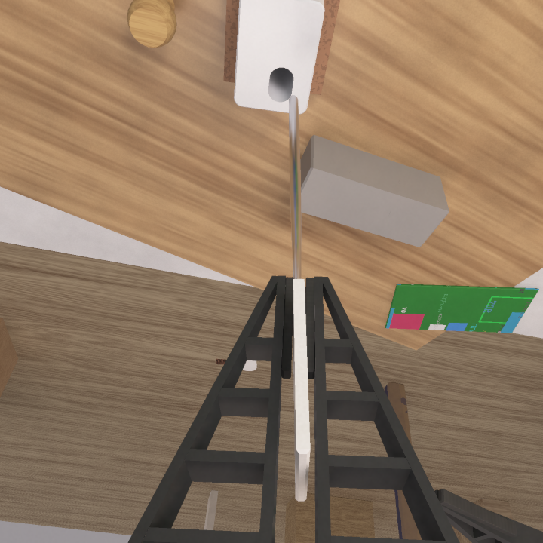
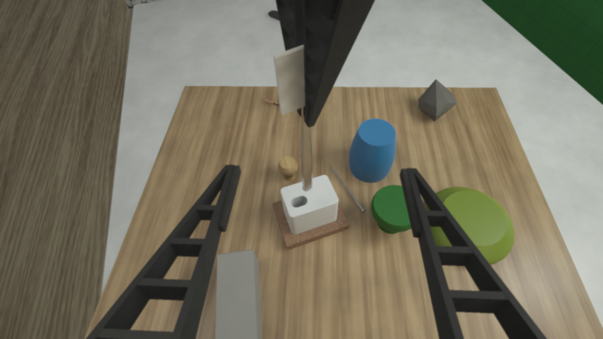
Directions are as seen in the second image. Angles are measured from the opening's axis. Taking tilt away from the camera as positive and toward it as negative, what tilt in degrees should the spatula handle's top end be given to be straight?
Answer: +3°
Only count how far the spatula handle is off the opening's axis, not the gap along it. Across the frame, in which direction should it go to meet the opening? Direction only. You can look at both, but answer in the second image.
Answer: left
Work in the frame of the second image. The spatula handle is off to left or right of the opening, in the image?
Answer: Right
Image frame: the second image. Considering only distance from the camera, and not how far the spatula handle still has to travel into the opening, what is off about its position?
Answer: It is too close to the camera
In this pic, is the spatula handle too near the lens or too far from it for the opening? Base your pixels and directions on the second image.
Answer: Too near
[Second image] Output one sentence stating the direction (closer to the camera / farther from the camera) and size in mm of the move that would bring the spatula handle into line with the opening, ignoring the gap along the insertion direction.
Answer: Move it 3 mm farther from the camera.
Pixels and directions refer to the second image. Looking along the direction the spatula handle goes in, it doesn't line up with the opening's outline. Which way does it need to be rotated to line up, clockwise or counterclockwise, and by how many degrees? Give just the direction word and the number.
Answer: clockwise 8
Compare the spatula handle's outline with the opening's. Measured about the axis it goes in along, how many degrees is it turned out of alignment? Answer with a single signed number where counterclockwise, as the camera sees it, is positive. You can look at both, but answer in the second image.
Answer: +8 degrees
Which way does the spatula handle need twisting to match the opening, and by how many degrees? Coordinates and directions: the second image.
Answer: Clockwise, 8°
